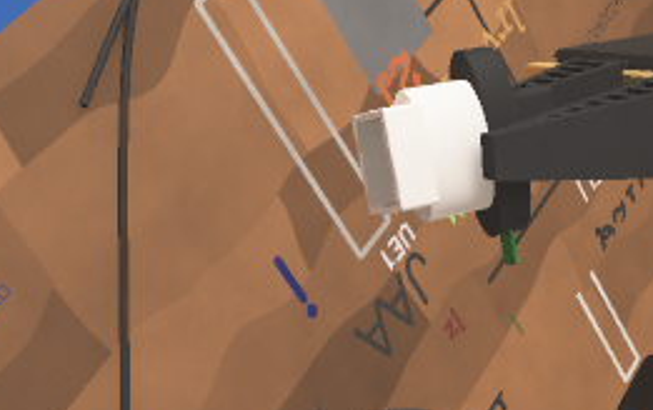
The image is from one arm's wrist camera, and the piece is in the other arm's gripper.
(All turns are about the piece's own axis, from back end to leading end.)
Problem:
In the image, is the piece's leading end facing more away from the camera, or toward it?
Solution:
Toward

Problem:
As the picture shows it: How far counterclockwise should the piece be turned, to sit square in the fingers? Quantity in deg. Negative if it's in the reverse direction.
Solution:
-13.2

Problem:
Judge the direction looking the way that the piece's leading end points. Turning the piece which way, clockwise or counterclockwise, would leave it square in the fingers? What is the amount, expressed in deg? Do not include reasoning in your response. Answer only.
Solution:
Counterclockwise, 13.2°

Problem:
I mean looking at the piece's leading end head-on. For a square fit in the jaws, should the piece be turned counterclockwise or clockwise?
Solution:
Clockwise
